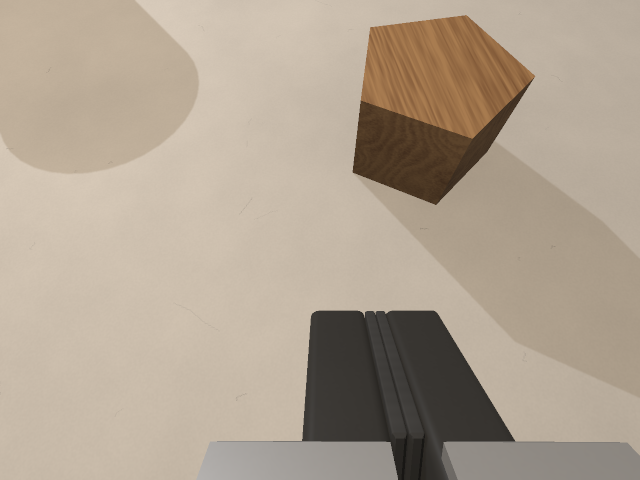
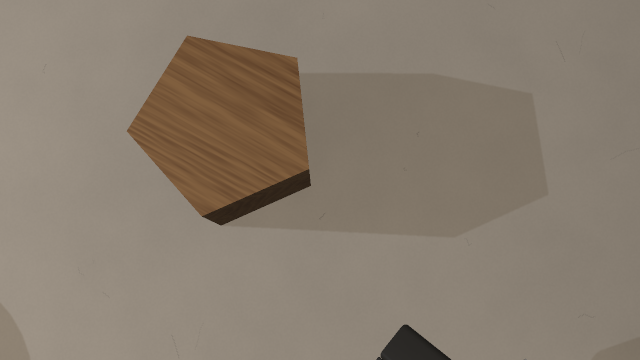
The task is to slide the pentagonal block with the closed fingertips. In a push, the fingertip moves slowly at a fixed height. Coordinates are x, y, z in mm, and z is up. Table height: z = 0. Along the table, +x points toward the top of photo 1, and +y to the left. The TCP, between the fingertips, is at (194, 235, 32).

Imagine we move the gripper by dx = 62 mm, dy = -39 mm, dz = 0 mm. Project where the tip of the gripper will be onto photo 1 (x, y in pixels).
(487, 133)

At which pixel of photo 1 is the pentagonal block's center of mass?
(425, 111)

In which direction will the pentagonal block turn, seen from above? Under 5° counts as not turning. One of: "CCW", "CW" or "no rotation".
CCW

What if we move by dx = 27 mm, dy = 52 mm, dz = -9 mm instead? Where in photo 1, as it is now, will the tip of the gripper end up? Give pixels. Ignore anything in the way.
(183, 251)
